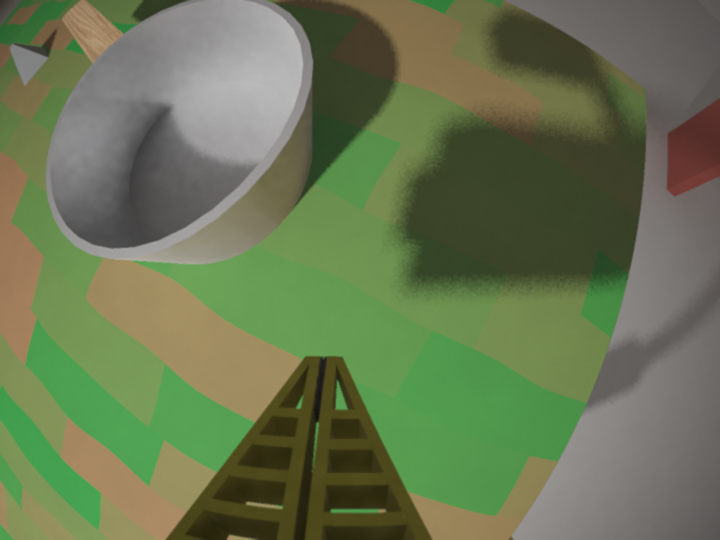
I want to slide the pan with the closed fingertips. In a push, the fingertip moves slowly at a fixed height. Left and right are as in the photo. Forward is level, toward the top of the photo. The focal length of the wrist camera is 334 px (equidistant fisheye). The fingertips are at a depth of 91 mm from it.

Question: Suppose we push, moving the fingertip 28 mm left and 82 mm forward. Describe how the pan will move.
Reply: It slides, and turns counterclockwise by about 15° (seen from above).

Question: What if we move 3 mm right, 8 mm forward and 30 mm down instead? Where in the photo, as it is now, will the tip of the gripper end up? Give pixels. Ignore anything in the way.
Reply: (341, 331)

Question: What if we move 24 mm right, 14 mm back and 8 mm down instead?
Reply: (406, 403)
